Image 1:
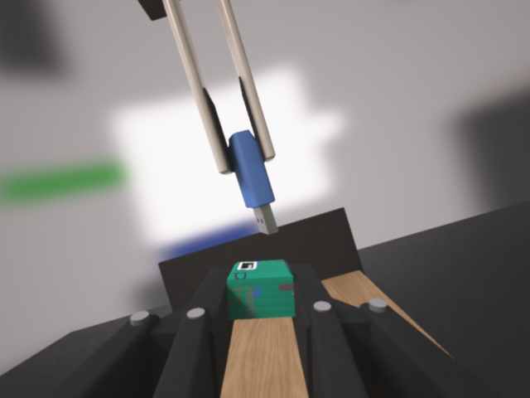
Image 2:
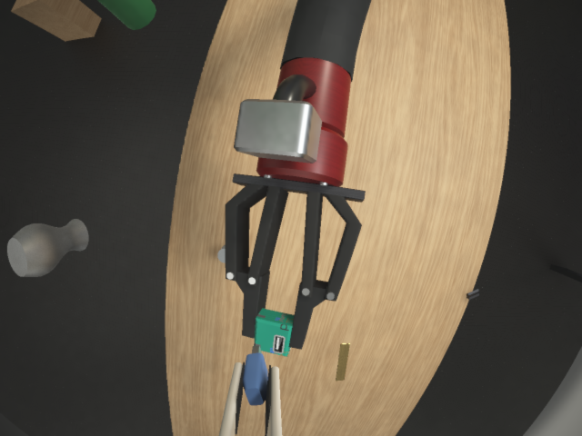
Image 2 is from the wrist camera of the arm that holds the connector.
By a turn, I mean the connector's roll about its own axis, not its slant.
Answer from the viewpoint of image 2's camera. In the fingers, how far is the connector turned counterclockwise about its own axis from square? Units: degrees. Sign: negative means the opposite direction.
+17.7
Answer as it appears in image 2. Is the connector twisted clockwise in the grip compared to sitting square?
no
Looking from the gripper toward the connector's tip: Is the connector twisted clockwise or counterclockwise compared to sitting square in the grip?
counterclockwise
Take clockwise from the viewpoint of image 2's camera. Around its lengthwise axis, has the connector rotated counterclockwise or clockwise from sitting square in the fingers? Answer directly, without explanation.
counterclockwise
